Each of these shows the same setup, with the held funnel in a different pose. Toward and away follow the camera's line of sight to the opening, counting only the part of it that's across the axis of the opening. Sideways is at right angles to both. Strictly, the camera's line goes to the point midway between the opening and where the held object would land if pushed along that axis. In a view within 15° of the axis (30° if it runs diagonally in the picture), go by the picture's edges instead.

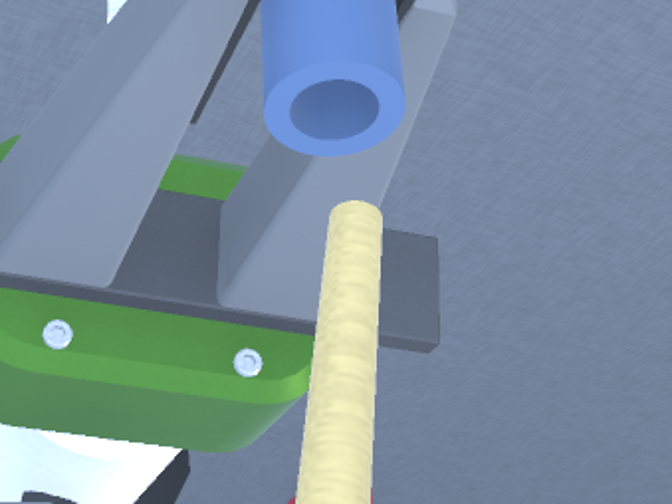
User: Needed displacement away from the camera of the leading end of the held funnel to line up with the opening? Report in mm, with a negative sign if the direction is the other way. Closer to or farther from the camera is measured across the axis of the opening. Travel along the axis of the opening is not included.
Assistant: -2.8
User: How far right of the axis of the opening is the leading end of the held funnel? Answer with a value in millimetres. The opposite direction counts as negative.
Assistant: +1.6
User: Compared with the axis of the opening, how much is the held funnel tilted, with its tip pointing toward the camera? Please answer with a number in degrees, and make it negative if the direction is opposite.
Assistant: -6
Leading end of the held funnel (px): [355, 218]

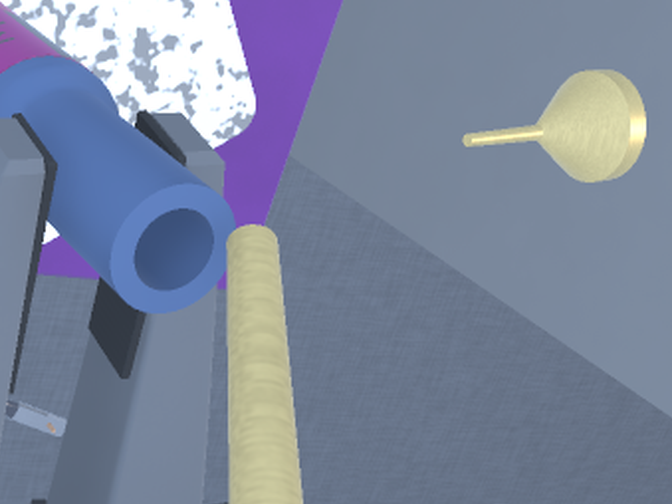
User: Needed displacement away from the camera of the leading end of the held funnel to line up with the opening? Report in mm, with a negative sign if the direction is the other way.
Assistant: -5.5
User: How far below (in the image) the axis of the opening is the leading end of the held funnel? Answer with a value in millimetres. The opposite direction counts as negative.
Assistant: -6.2
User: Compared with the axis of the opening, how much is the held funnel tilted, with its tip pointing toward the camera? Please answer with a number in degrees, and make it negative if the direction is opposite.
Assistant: -8
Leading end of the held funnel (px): [252, 243]

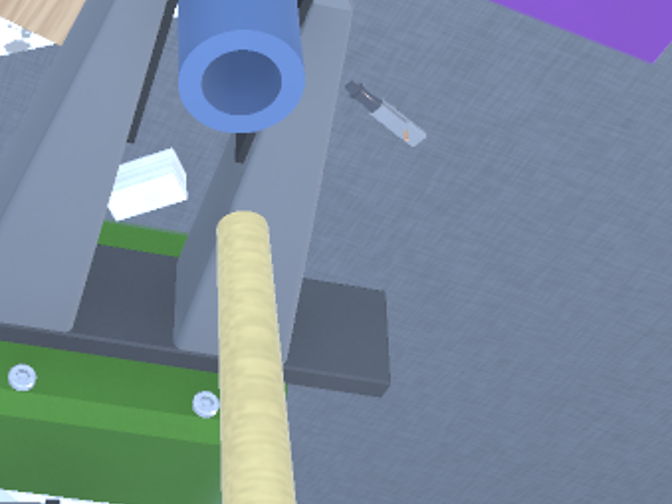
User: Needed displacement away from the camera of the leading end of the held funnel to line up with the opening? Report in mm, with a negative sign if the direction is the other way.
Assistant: +1.3
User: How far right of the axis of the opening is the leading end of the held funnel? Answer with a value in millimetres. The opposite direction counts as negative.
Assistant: -0.8
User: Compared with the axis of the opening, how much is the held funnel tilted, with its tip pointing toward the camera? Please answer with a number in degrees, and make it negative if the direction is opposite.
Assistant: +2
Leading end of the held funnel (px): [242, 229]

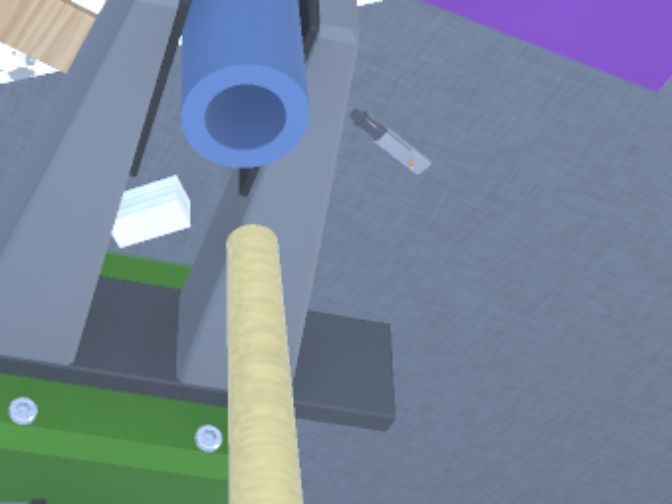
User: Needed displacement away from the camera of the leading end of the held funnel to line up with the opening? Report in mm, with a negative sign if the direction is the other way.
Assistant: 0.0
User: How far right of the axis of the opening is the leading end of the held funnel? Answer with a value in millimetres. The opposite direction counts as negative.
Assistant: 0.0
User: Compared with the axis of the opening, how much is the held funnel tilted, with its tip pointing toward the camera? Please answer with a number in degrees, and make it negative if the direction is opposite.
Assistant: 0
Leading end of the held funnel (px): [252, 243]
